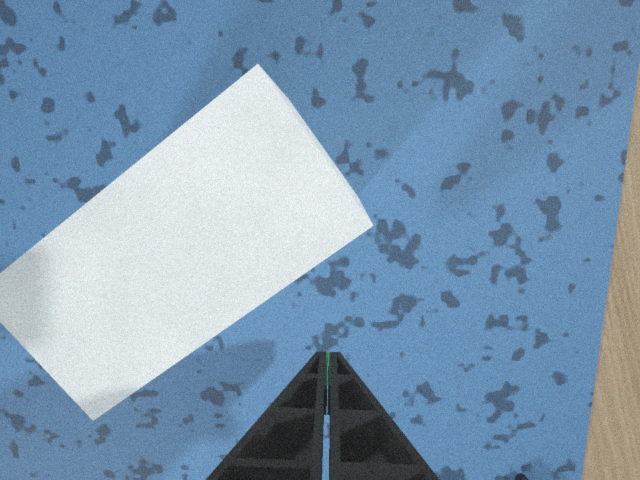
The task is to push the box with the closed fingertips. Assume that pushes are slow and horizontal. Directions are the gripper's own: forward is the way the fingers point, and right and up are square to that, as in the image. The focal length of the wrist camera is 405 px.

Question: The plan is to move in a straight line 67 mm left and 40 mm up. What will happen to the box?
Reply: It slides, and turns clockwise by about 40° (seen from above).

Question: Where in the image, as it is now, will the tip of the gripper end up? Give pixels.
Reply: [131, 251]

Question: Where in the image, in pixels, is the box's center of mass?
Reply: [206, 234]

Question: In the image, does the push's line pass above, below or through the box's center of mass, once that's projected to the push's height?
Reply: Below it

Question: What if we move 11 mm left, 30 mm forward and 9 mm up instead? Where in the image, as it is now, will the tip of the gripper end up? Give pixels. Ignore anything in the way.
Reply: [302, 307]

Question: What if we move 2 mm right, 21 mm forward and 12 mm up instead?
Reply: [334, 310]
